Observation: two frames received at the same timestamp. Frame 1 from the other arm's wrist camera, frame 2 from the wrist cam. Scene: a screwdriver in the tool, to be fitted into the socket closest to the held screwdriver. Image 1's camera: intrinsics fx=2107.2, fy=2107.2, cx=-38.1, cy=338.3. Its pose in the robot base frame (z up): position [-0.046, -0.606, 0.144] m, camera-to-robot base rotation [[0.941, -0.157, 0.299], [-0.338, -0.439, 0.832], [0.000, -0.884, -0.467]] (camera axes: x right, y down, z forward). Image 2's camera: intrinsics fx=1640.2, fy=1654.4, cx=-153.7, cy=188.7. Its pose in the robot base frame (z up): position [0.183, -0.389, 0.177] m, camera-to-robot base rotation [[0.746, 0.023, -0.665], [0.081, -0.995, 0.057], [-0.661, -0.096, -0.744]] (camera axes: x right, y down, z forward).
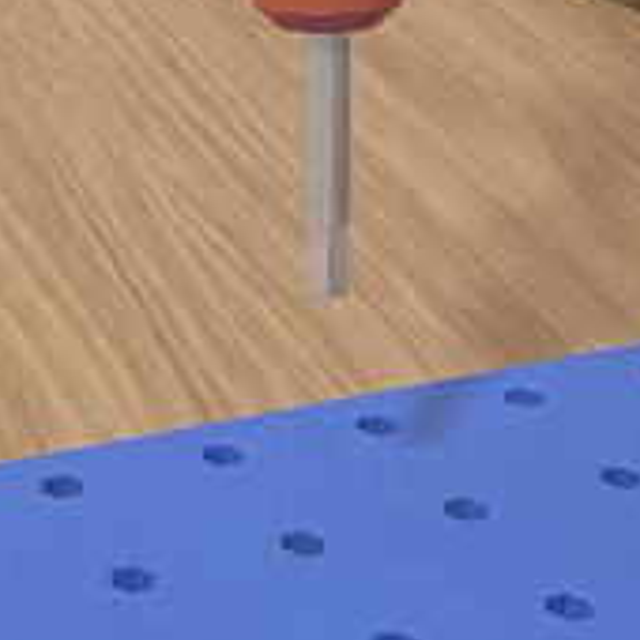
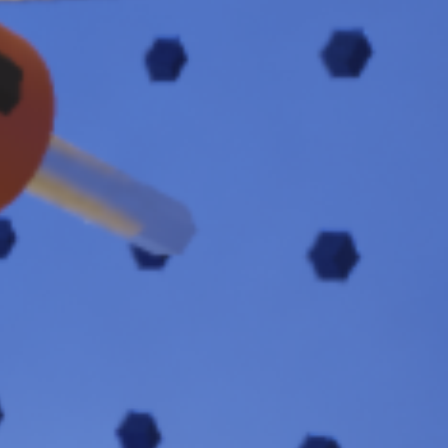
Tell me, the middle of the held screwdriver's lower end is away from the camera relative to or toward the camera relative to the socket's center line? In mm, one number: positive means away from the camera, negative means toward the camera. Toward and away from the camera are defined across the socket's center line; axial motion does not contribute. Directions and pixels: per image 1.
0.0
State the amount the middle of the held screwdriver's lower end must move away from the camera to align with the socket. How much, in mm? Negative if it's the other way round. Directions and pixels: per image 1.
0.0
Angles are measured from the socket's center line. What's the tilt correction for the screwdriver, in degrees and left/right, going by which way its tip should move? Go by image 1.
5° left
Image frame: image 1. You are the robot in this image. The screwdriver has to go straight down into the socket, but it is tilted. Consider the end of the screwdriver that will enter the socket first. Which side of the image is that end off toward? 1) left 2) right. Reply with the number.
2
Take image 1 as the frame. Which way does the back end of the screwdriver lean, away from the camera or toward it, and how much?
Away from the camera, 9 degrees.
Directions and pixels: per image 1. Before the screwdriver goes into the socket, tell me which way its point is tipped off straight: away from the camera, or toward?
Toward
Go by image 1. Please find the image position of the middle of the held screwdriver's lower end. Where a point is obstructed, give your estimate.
x=326, y=292
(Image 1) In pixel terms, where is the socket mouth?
x=304, y=542
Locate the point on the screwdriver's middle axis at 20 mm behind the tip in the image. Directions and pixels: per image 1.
x=327, y=149
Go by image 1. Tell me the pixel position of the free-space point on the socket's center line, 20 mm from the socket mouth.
x=315, y=423
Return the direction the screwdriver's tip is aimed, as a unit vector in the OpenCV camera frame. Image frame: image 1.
[0.05, 0.95, 0.32]
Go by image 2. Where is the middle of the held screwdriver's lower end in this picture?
x=173, y=231
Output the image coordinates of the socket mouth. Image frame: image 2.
x=333, y=255
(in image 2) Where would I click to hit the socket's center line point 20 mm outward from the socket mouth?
x=260, y=244
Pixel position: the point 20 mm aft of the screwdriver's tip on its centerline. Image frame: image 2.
x=78, y=183
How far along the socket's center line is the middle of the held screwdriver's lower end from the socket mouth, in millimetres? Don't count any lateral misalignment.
40.7 mm
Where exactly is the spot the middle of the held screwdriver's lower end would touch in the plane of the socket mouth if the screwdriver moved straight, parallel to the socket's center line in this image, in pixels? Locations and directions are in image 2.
x=332, y=255
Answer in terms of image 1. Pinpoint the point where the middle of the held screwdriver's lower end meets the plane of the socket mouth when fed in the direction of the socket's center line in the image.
x=304, y=542
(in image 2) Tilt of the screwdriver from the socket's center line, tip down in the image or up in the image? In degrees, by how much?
10° down
